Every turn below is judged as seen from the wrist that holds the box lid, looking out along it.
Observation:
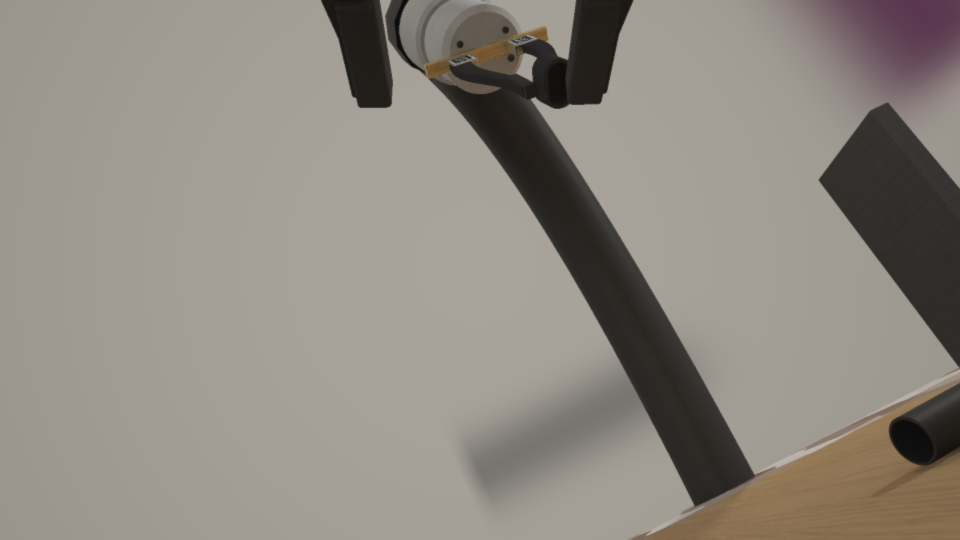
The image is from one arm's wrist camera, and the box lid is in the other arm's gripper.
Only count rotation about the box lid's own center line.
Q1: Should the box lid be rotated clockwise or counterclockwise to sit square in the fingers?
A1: Clockwise

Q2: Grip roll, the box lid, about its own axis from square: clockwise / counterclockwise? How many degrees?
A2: Counterclockwise, 7 deg
